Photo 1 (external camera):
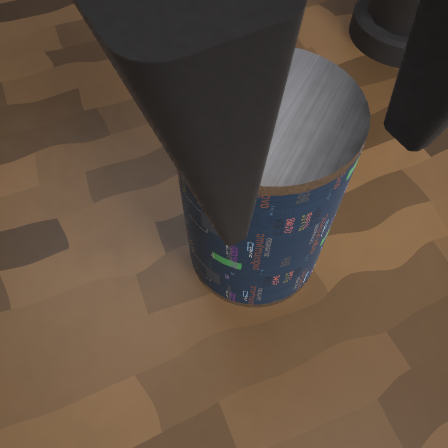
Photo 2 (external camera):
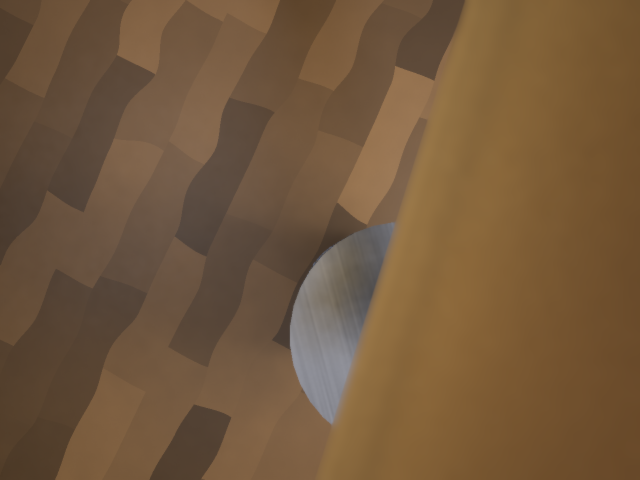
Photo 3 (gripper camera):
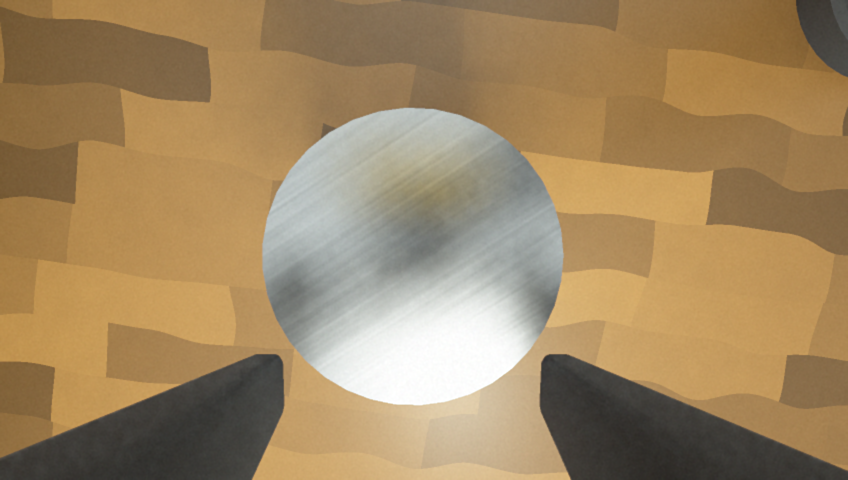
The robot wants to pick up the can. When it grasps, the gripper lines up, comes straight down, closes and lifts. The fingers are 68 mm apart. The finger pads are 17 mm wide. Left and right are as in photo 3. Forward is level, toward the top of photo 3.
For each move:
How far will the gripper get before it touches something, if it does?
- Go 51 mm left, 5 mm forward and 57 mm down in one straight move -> About 10 mm
